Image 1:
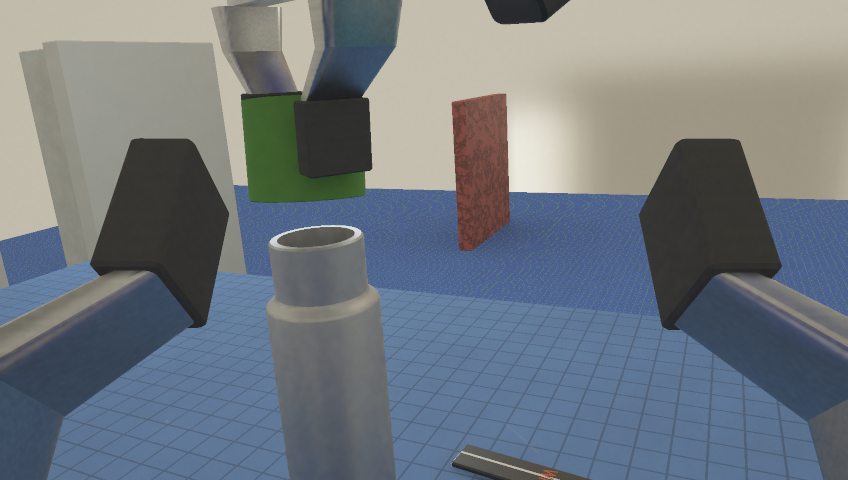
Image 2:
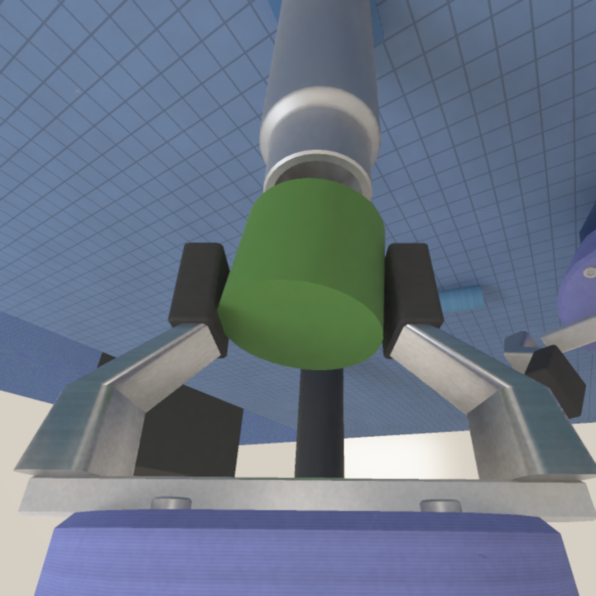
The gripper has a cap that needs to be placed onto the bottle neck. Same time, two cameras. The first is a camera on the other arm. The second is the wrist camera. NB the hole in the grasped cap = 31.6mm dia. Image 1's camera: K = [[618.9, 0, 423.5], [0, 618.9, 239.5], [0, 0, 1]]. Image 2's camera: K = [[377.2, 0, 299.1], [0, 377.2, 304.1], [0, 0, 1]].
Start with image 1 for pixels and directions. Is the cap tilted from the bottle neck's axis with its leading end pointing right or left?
left

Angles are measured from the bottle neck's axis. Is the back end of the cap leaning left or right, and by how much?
Right, 2°

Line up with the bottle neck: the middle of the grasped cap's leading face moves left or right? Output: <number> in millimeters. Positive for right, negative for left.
0.9

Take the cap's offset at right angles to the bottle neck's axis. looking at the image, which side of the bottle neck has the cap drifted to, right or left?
left

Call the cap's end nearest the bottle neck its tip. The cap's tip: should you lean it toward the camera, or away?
away

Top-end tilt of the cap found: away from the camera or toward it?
The top end is tilted 7° away from the camera.

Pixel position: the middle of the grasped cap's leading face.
(308, 197)

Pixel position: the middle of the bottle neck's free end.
(316, 236)

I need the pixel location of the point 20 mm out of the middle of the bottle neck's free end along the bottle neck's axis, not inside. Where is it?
(309, 174)

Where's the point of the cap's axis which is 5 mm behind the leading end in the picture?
(307, 181)

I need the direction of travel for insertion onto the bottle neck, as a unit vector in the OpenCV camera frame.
[0.06, 0.96, 0.26]

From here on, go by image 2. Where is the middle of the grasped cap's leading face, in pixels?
(315, 235)

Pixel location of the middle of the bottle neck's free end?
(317, 197)

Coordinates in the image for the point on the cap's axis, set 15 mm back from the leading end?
(307, 279)

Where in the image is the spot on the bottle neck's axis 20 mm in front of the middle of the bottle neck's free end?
(314, 254)

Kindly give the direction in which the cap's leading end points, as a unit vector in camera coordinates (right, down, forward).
[0.15, -0.81, 0.57]

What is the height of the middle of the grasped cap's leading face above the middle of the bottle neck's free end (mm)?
13.0

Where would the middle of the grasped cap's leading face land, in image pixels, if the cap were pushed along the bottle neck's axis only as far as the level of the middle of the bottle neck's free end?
(316, 200)

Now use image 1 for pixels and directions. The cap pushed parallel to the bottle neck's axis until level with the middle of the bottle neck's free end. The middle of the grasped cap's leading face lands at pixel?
(313, 237)

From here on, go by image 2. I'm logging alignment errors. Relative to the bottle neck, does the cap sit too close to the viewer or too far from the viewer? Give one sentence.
It sits too far from the viewer.

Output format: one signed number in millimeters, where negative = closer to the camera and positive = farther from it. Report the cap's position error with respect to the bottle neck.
1.0
